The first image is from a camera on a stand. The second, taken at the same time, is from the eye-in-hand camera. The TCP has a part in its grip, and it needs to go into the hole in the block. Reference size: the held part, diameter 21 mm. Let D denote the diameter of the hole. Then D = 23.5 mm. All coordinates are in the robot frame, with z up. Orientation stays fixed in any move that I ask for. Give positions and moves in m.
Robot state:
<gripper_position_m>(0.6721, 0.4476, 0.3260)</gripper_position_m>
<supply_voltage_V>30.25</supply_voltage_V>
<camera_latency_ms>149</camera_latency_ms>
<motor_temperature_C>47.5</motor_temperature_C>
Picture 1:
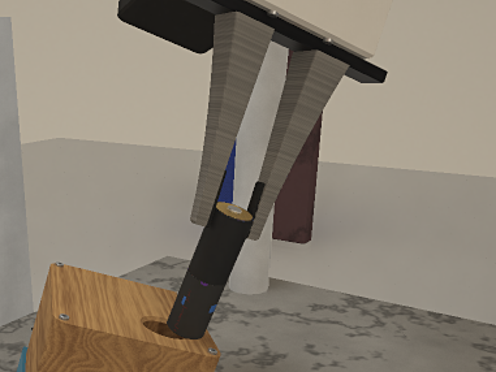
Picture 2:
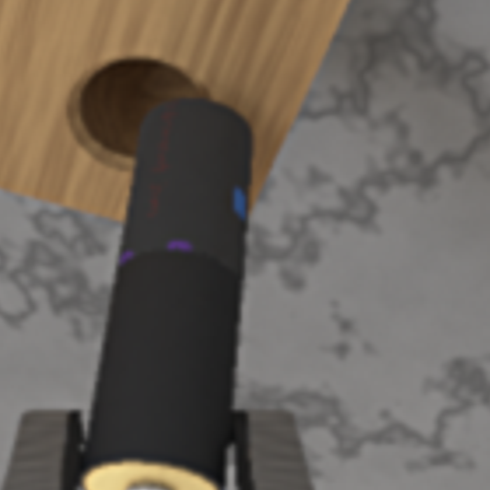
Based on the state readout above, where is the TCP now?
(0.6721, 0.4476, 0.3260)
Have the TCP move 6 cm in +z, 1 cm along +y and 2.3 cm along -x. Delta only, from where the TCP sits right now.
(-0.0230, 0.0100, 0.0600)
